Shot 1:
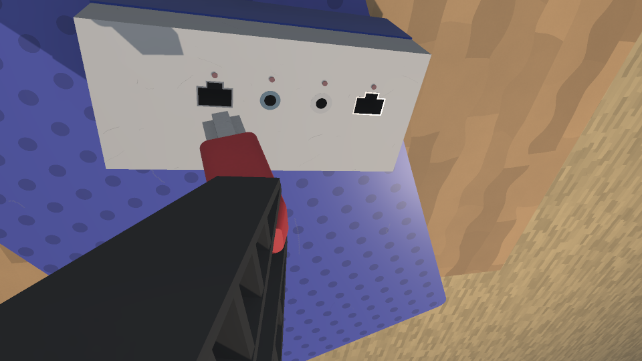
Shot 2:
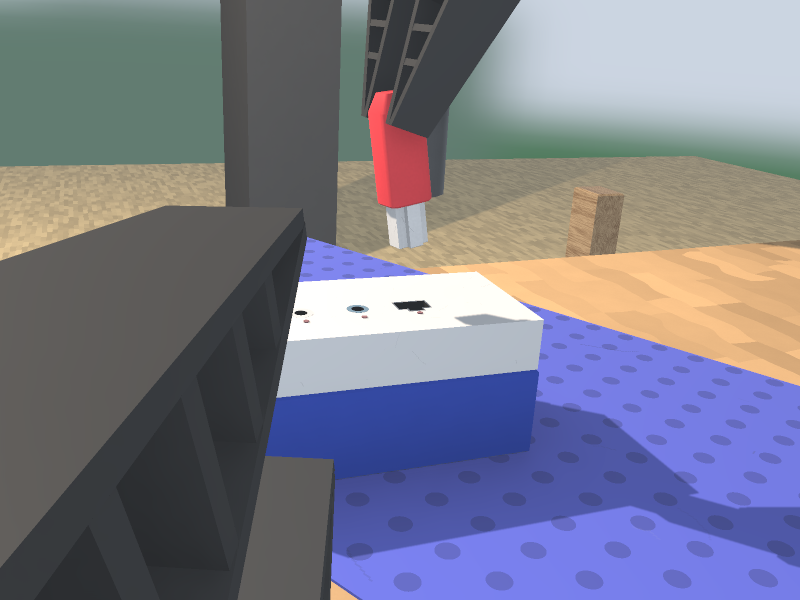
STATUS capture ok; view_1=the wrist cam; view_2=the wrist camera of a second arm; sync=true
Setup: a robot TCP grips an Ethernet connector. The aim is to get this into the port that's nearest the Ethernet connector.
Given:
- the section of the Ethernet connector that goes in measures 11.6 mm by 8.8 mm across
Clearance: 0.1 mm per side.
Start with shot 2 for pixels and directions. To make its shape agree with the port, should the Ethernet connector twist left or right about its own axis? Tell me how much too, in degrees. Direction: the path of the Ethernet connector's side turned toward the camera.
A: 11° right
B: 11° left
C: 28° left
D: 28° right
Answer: B
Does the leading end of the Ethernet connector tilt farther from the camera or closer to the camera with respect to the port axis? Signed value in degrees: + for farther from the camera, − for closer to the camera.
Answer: 2
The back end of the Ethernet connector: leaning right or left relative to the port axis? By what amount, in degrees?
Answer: 9° left
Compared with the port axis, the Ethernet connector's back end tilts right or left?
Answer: left
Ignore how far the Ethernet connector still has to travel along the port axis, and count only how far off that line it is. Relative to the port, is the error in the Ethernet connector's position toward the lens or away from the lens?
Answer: Toward the lens
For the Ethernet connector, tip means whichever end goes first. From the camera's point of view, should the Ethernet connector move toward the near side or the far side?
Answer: Toward the far side.
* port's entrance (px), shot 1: (215, 97)
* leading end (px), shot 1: (222, 127)
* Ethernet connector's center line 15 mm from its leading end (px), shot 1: (230, 153)
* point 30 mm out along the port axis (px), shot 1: (213, 138)
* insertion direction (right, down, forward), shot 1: [-0.21, -0.60, 0.77]
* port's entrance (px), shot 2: (411, 305)
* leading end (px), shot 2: (409, 243)
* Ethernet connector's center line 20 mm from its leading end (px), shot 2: (403, 187)
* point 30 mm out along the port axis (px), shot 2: (416, 224)
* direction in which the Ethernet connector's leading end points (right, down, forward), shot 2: [0.10, 0.93, 0.36]
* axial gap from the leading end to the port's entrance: 23 mm
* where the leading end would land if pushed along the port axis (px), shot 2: (405, 305)
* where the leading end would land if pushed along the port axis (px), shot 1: (222, 96)
